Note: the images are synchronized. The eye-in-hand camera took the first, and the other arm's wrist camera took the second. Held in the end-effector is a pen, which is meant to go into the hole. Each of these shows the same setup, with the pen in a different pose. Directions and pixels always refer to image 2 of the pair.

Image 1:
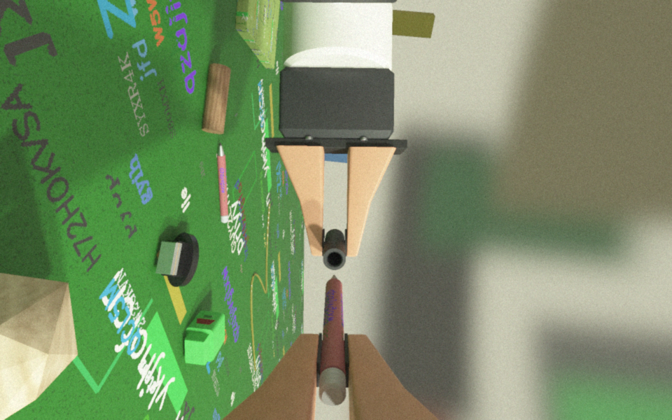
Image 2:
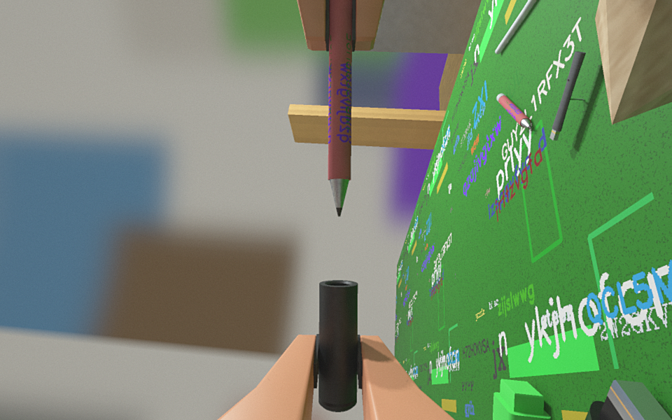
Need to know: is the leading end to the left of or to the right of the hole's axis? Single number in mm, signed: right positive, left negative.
0.0
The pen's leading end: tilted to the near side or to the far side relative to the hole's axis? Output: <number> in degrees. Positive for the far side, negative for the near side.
0
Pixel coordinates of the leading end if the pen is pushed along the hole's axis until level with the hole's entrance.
[338, 283]
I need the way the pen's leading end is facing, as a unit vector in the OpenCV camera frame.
[-0.01, 1.00, -0.02]

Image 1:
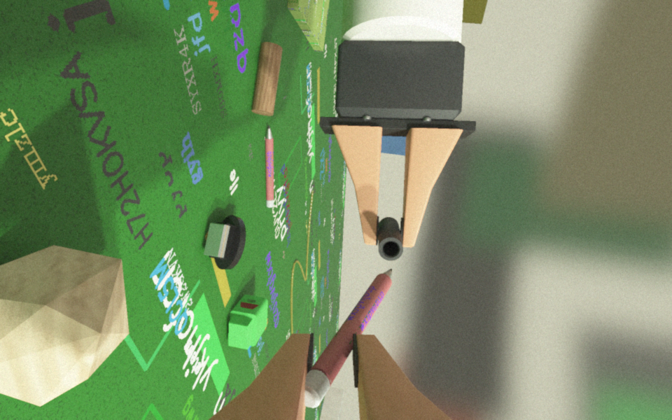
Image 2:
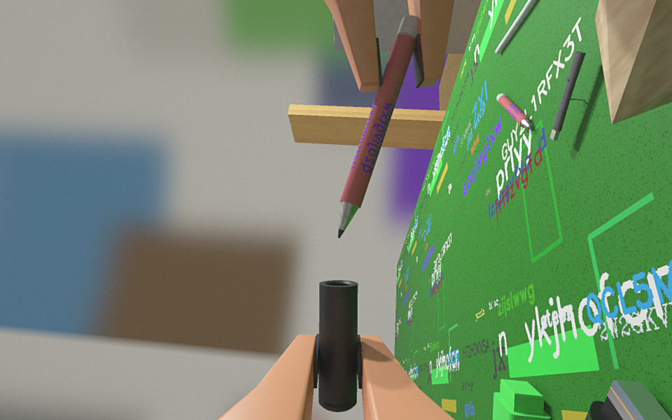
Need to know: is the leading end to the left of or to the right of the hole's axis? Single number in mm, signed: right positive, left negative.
-0.1
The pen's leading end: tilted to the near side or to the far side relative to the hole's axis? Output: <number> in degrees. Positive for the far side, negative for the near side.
-5
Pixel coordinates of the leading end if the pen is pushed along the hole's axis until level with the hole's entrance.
[338, 280]
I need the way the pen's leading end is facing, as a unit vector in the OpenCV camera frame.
[-0.32, 0.94, -0.10]

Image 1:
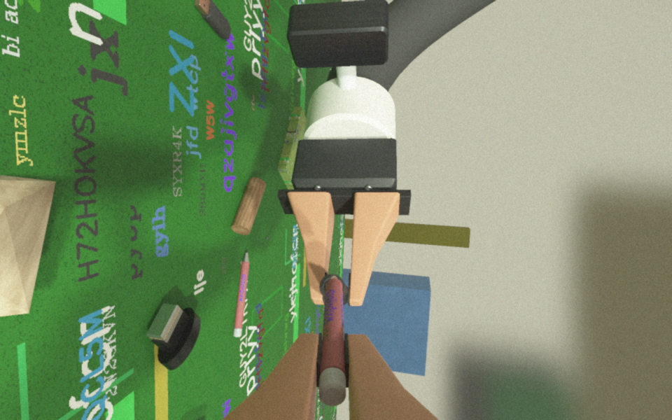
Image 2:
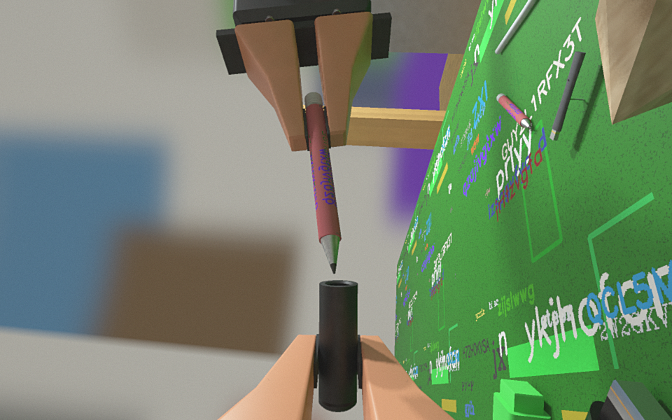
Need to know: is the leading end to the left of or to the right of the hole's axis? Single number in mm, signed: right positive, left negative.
-1.5
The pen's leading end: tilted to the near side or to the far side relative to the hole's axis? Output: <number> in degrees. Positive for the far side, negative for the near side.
-32
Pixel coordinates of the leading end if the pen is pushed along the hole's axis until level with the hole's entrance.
[334, 286]
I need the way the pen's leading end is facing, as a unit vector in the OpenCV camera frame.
[0.11, 0.83, -0.55]
